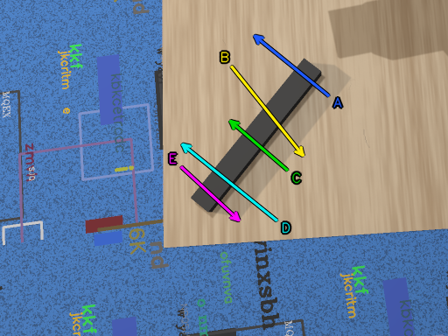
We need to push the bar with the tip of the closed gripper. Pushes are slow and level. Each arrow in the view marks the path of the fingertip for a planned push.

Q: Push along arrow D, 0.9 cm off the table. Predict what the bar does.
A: It slides, and turns clockwise by about 40° (seen from above).
